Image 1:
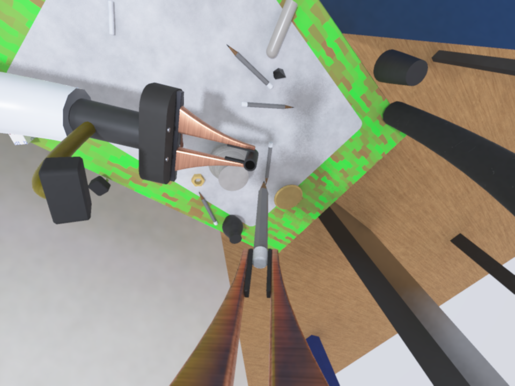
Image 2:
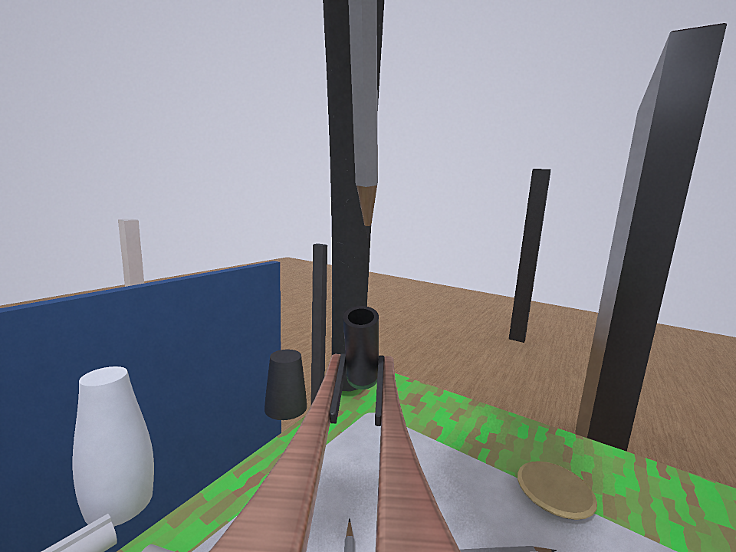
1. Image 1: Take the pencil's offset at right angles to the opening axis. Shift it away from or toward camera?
Toward
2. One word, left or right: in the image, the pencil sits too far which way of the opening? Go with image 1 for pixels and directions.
right
